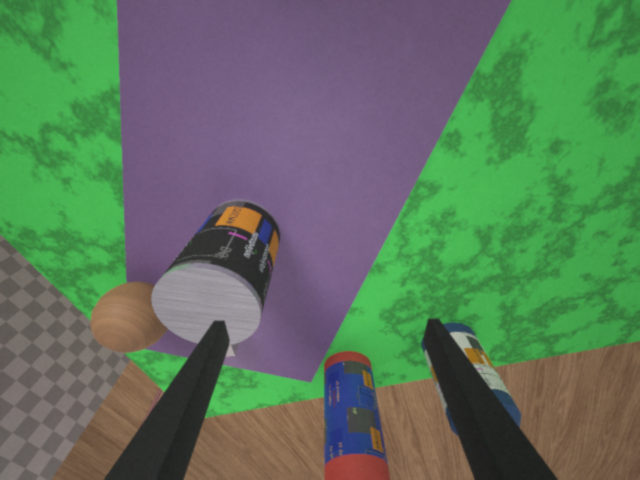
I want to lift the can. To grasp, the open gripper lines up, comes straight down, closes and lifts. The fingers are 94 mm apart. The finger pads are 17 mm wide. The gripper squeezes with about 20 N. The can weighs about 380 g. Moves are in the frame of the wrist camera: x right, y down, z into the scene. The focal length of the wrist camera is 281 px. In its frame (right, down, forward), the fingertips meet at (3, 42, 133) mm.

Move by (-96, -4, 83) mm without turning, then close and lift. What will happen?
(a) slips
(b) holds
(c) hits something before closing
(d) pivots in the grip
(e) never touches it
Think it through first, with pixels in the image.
Open fingertips: (138, 291) and (259, 289)
Their height above the table: 87 mm
Way in: a finger hits the can at (258, 318).
Answer: c

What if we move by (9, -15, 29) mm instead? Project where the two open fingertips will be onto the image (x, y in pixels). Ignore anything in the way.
(259, 288) and (422, 286)

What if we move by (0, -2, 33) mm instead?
(245, 309) and (404, 308)

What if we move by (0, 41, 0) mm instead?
(227, 417) and (425, 416)

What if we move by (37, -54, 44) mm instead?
(307, 223) and (457, 220)
